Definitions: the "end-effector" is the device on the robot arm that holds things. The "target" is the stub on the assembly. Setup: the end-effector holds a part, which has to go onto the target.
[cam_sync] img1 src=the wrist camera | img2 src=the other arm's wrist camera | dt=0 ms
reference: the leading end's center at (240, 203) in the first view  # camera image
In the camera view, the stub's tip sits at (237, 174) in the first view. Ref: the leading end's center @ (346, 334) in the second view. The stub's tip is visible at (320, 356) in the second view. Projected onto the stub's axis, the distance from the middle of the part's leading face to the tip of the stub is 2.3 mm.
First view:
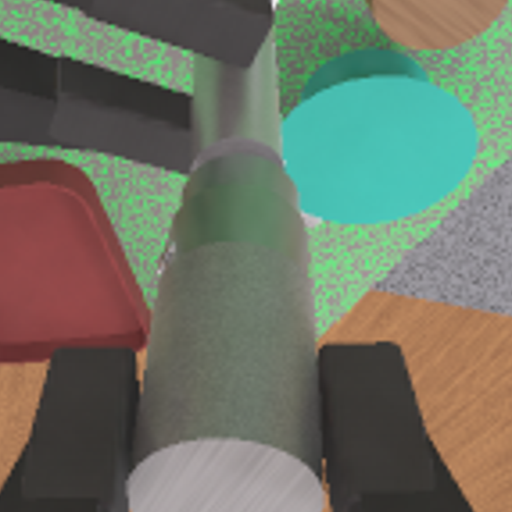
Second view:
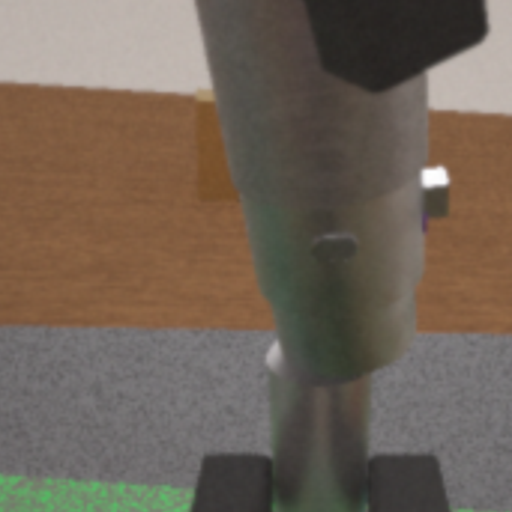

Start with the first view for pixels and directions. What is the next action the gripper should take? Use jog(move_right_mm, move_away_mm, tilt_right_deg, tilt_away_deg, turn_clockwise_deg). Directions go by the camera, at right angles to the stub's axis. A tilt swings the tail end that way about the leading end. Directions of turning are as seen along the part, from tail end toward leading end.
jog(-0.3, -4.1, 3, 9, 0)
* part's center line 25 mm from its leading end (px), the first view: (234, 310)
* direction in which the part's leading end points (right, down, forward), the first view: [0.03, -0.71, 0.71]
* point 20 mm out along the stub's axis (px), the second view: (320, 210)
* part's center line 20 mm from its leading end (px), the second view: (331, 193)
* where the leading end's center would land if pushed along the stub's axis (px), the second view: (346, 349)
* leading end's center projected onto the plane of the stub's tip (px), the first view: (240, 193)
